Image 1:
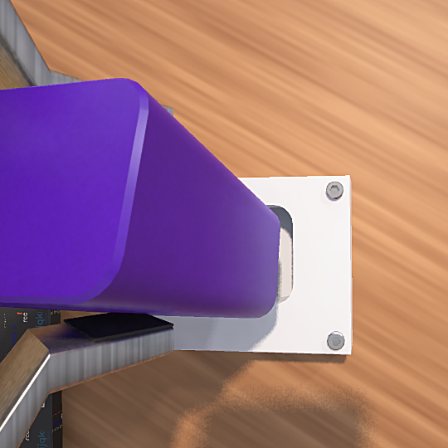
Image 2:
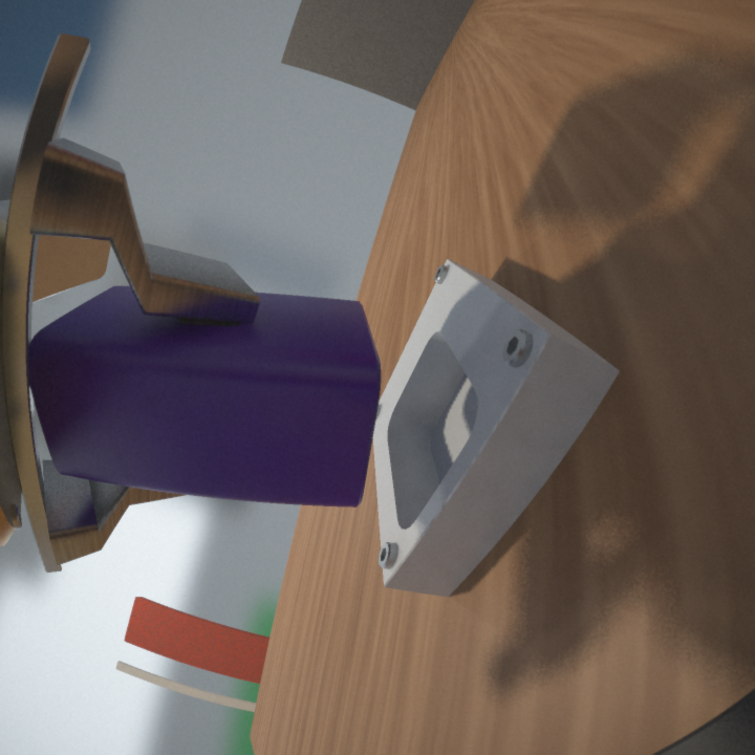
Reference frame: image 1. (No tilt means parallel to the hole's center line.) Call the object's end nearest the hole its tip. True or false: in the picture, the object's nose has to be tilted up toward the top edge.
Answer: True
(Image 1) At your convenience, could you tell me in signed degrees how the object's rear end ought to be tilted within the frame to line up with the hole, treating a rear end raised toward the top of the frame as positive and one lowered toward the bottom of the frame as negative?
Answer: -15.3°
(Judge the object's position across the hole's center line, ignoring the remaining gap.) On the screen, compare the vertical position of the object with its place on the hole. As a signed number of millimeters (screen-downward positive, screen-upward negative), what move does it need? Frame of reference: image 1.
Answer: -1.3 mm
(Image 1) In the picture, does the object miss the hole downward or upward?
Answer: It misses downward in the picture.
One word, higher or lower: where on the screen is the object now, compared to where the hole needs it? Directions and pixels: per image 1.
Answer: lower
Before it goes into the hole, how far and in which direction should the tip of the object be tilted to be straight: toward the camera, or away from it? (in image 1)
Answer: 1.6° away from the camera
